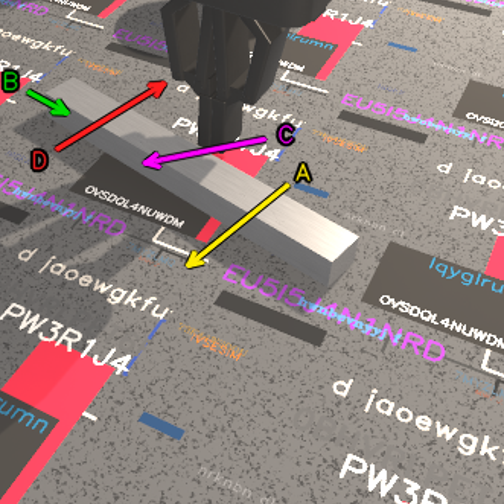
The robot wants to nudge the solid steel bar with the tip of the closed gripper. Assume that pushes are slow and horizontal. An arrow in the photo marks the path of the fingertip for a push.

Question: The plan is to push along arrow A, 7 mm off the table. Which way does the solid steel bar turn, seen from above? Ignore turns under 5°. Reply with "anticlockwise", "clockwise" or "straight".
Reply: clockwise
